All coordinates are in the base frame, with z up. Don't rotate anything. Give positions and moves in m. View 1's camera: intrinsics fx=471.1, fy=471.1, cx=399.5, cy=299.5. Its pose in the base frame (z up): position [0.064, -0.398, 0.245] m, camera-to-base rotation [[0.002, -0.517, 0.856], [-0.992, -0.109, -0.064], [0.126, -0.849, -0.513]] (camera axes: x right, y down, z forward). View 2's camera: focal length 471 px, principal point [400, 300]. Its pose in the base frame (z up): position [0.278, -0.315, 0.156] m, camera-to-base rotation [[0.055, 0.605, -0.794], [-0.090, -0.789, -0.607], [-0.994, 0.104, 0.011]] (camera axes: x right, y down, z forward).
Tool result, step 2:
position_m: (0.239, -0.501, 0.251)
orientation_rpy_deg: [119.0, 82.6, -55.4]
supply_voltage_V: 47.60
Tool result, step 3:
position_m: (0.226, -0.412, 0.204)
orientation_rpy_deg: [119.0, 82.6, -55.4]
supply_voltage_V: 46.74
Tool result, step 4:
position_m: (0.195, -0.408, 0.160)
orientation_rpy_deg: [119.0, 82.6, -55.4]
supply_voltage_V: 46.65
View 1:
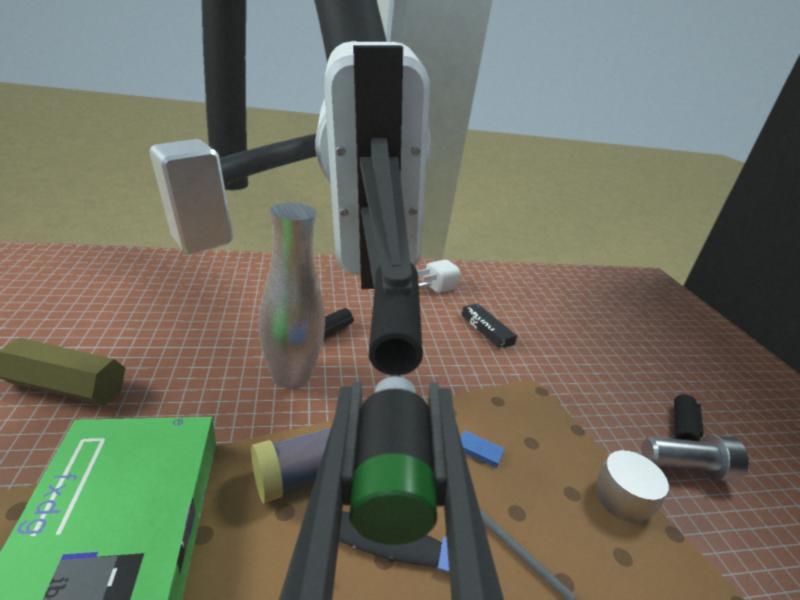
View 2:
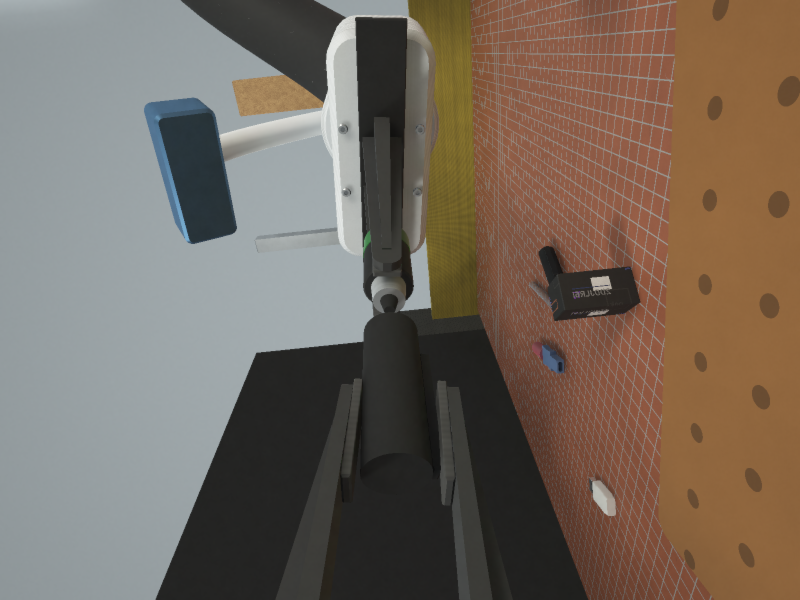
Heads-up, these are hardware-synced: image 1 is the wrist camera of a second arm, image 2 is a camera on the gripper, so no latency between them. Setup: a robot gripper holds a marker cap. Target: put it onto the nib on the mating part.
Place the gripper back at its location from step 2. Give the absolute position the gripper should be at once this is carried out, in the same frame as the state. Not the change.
(0.239, -0.501, 0.251)

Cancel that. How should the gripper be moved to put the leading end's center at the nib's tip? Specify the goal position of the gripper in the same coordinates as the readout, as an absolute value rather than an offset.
(0.185, -0.408, 0.160)
